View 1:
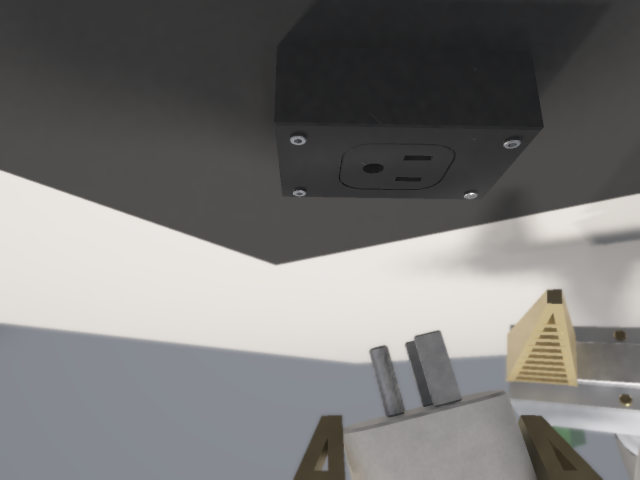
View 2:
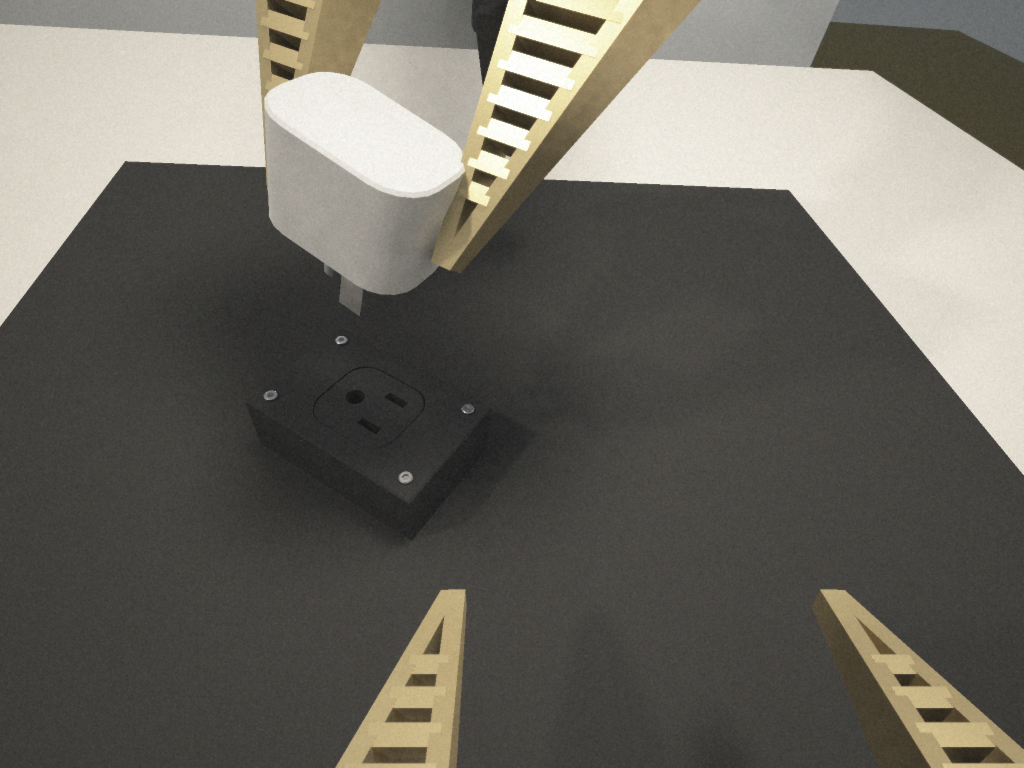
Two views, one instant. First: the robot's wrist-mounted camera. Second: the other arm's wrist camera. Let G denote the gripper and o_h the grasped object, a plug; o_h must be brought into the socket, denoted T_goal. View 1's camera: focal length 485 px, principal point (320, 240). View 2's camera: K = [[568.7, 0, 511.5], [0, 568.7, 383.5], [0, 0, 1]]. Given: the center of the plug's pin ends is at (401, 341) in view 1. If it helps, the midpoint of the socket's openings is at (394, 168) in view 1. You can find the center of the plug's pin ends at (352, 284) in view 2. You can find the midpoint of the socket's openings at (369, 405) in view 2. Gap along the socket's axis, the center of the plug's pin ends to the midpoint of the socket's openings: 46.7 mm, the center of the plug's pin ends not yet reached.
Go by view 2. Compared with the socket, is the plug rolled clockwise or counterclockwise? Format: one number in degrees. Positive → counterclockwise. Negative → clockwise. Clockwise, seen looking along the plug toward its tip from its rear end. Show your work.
Across its tip, its midline runs from (326, 266) to (377, 302)
Matched to the socket, that would run from (327, 265) to (377, 302)
So it's rolled about 2° counterclockwise
=> +2
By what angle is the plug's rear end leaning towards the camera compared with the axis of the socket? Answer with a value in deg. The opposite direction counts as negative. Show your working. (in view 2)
If it were straight, the plug would be seen about 53° from end-on
It's seen about 44° from end-on
Its rear end leans 53 - 44 = 9° towards the camera, so its tip points away from the camera
=> +9
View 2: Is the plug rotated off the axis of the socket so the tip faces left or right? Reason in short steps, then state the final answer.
Tip at (352, 284)
30 mm back along its center line: (363, 185)
If it were straight, that would be at (336, 171)
The difference has a component of 24.4 px right
At about 4.86 px/mm, that's 24.4 / 4.86 = 5.0 mm
Its rear end leans asin(5.0 / 30) = 10° that way, so its tip points left
=> left
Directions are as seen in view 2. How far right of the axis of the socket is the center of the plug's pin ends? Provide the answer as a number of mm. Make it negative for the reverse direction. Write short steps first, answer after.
Tip at (352, 284), socket at (369, 405)
Gap along the axis ≈ 46.7 mm
Pushed straight in, it lands at (368, 404)
Its miss has a component of 1.2 px left
Scale that way ≈ 3.31 px/mm
Offset = 1.2 / 3.31 = 0.4 mm
=> -0.4
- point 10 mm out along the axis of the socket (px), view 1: (396, 202)
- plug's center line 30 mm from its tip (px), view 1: (438, 473)
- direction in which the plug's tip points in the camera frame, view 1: [-0.23, -0.92, 0.31]
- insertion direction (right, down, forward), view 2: [-0.09, 0.67, 0.73]
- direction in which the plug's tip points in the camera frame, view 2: [-0.30, 0.56, 0.77]
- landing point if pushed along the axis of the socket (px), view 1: (392, 168)
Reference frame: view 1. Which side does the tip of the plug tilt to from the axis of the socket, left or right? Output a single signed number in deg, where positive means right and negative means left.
-13
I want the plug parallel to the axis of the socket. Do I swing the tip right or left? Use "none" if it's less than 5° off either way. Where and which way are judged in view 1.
right
